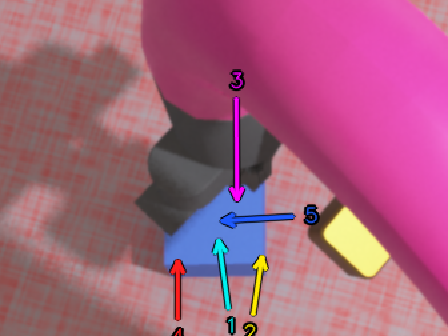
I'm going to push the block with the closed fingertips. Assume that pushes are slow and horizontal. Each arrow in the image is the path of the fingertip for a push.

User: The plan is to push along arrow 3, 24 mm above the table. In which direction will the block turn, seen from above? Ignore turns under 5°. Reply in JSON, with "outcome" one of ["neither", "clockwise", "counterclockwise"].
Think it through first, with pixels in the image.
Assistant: The push goes from (236, 98) to (237, 199).
In the image, it goes mostly down.
The center of mass is at (216, 222).
The push's line passes right of the center of mass.
Pushing down, right of the center of mass, turns it clockwise.
Answer: {"outcome": "clockwise"}
